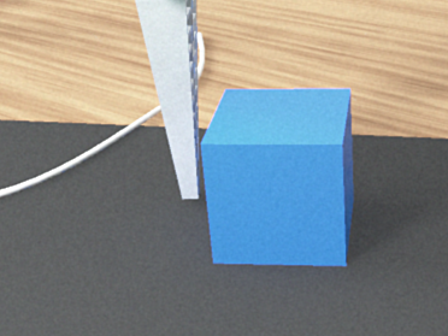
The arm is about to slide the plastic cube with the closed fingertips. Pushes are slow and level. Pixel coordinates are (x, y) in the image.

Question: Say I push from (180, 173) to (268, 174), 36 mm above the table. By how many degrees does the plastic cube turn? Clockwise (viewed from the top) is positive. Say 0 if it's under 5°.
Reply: -12
